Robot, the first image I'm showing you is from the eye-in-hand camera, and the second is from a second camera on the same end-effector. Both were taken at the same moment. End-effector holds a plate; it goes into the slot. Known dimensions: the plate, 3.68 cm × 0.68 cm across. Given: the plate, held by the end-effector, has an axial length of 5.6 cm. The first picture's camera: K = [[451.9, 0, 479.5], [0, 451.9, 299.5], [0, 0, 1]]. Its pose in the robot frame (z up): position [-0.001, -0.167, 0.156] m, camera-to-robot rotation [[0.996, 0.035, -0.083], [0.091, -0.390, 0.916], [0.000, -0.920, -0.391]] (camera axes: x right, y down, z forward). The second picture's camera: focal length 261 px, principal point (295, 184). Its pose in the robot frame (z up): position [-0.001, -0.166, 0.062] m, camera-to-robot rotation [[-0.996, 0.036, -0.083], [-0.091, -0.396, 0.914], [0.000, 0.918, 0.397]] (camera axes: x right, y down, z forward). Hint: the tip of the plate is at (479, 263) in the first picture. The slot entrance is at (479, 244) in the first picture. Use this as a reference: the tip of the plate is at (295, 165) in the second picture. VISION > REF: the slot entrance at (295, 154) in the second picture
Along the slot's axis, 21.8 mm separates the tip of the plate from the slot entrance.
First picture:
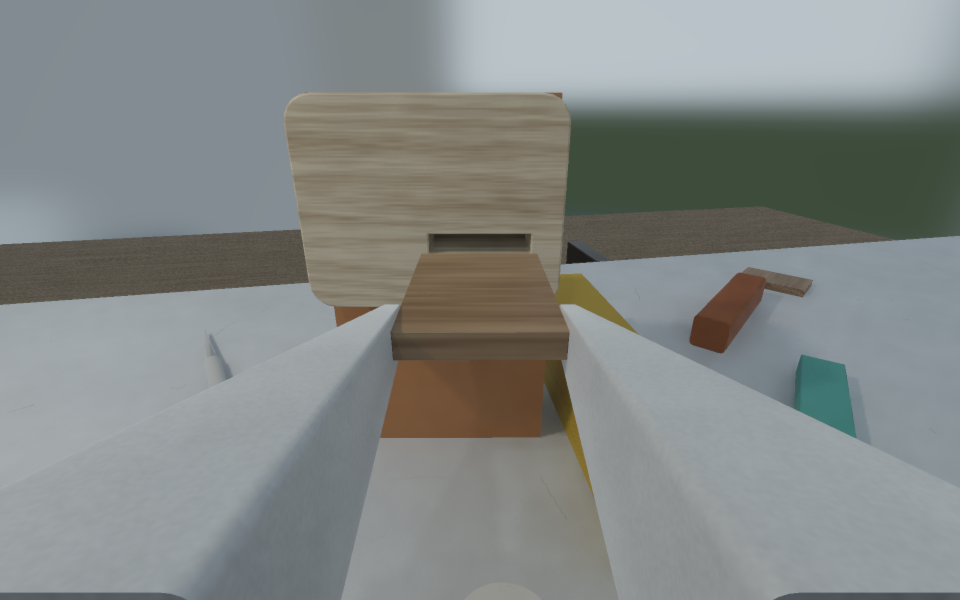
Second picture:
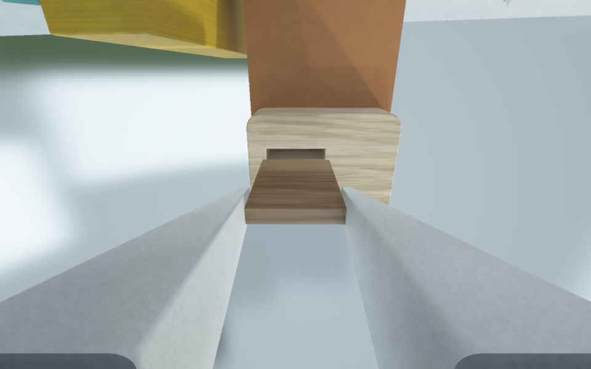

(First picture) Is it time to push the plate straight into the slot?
Yes. It's lined up and straight, so push it straight in.
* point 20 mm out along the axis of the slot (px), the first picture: (479, 261)
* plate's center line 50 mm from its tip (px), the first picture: (480, 334)
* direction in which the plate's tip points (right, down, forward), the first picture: [-0.01, -0.39, 0.92]
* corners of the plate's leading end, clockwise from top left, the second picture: (262, 159), (329, 159), (328, 171), (263, 171)
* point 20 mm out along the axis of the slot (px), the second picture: (295, 164)
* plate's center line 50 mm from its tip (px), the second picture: (295, 209)
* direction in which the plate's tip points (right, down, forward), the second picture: [0.01, -0.40, 0.92]
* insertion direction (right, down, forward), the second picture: [0.00, -0.40, 0.92]
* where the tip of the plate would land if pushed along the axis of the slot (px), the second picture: (295, 154)
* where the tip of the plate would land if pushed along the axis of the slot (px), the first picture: (479, 244)
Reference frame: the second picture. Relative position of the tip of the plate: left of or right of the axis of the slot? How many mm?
0 mm
